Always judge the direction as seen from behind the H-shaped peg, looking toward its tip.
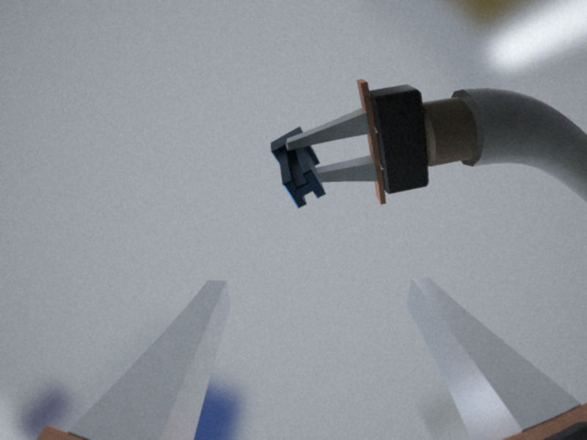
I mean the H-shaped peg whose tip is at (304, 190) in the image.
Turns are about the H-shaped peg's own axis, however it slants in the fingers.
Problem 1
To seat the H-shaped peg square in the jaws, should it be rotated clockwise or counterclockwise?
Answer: Counterclockwise
